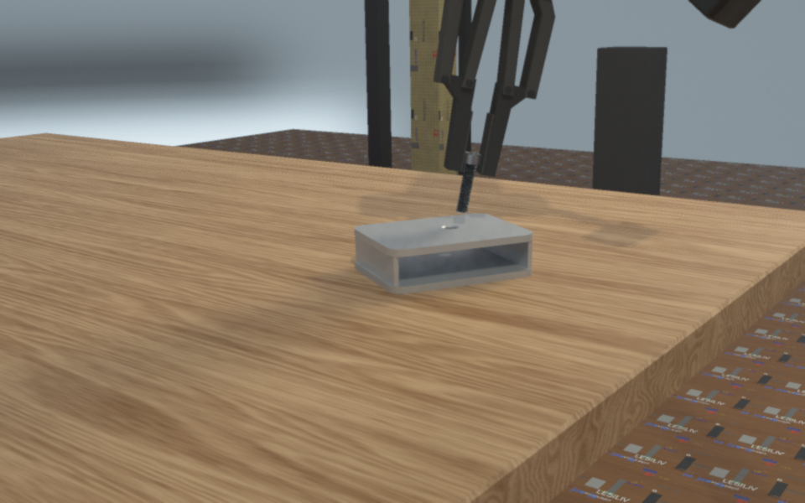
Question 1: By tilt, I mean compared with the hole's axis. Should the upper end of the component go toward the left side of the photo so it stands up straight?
Yes

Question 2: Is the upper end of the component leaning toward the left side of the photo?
No

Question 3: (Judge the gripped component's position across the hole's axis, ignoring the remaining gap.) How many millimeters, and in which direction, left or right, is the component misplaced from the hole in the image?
7 mm, right

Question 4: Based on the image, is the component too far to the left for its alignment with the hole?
No

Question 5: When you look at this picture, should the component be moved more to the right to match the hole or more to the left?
left
